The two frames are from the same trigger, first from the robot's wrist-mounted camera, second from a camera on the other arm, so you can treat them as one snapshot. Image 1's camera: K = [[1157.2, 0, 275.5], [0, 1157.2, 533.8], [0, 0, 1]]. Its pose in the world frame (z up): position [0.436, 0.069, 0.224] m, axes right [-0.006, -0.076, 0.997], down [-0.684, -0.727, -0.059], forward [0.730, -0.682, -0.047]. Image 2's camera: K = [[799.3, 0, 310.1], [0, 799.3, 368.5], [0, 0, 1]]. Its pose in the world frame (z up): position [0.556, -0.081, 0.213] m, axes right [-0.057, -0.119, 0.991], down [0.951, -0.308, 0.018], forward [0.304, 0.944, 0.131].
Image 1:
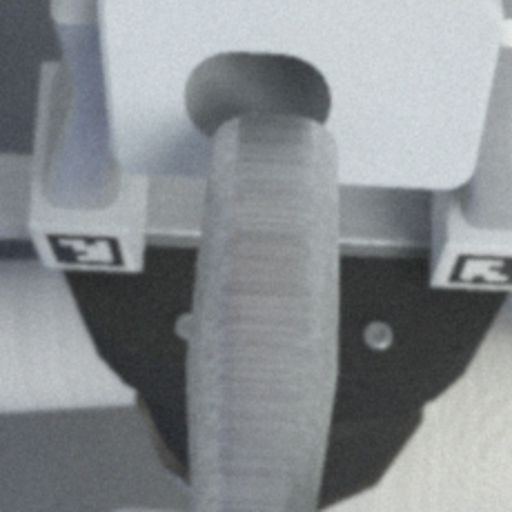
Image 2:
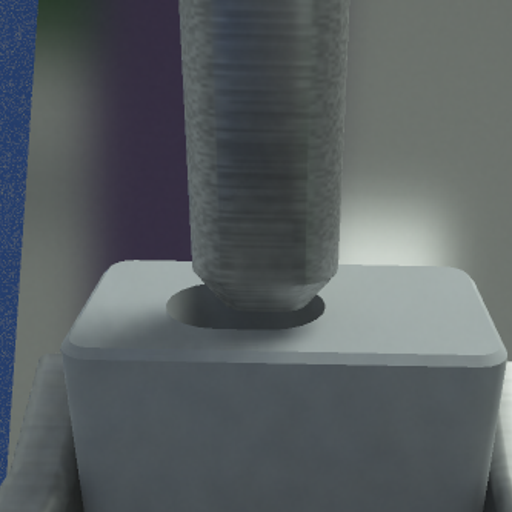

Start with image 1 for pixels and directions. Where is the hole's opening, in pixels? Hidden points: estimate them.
(257, 101)
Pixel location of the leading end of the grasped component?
(275, 134)
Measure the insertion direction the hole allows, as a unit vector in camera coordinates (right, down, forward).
[0.04, -0.81, 0.59]
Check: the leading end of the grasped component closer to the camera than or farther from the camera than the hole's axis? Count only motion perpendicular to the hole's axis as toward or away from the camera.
farther
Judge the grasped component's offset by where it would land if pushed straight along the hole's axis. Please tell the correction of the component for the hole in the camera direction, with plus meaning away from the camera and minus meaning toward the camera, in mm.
-3.1 mm
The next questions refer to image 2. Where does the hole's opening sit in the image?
(246, 304)
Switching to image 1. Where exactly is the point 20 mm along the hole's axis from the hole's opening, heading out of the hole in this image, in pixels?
(249, 204)
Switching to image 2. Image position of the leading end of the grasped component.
(265, 299)
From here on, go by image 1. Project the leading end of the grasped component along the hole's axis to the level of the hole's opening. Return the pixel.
(276, 124)
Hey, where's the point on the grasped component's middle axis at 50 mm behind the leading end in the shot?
(257, 435)
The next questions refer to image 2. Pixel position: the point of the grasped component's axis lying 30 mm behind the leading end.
(264, 6)
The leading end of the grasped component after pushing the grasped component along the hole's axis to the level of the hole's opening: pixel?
(265, 316)
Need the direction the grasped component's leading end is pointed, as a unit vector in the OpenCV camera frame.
[-0.02, 0.88, 0.48]
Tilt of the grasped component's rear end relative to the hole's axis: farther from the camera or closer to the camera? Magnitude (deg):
0°
